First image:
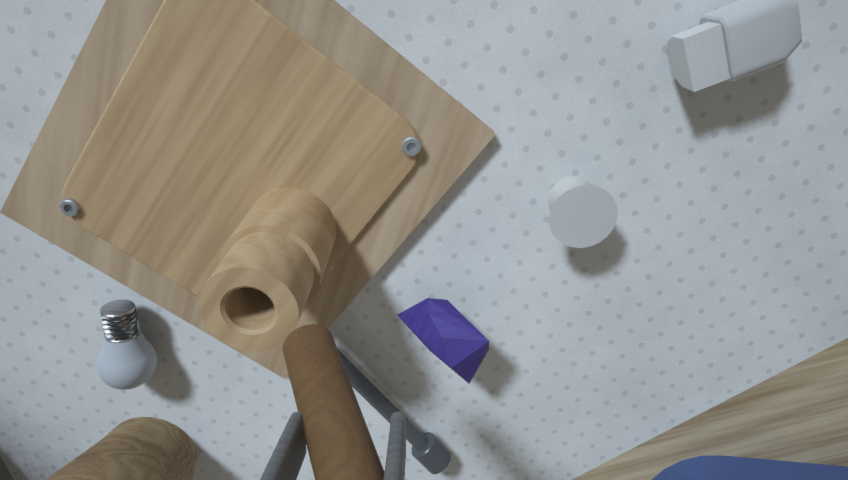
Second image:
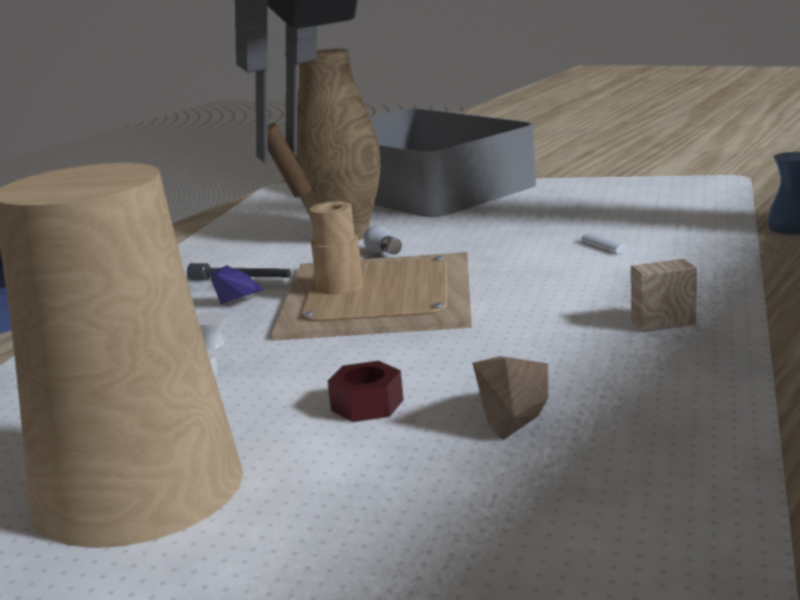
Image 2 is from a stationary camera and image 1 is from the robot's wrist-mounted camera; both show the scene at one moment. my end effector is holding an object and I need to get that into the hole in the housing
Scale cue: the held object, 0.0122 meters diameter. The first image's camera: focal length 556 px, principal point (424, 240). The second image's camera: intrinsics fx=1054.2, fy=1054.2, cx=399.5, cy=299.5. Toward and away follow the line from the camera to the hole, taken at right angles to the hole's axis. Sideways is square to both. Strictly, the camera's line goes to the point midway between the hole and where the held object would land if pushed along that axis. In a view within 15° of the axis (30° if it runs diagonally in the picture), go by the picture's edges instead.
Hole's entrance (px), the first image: (248, 311)
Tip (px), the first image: (308, 345)
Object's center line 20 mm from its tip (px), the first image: (326, 403)
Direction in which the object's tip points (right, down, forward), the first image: [-0.36, -0.46, 0.81]
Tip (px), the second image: (302, 192)
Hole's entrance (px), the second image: (330, 207)
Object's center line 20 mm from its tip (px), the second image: (287, 164)
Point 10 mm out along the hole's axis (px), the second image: (328, 191)
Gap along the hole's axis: 13.7 mm
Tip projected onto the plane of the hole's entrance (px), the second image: (305, 213)
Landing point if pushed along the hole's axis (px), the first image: (318, 313)
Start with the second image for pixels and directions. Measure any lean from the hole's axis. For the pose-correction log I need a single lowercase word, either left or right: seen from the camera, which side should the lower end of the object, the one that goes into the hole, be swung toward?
left
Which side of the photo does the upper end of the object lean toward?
The left.
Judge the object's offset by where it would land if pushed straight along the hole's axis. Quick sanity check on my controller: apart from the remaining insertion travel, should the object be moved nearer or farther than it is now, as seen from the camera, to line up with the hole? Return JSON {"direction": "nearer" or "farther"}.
{"direction": "farther"}
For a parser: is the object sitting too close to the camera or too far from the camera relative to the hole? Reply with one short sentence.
It is too close to the camera.
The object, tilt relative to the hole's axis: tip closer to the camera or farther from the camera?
Farther
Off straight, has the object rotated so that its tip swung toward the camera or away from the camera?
Away from the camera
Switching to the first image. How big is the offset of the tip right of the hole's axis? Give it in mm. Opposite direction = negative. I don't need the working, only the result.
+16.8
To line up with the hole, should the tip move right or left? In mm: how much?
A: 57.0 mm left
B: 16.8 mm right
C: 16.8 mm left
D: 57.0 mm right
C
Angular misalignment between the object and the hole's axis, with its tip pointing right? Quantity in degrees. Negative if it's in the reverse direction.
-21
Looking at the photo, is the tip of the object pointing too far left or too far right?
It's pointing too far left.
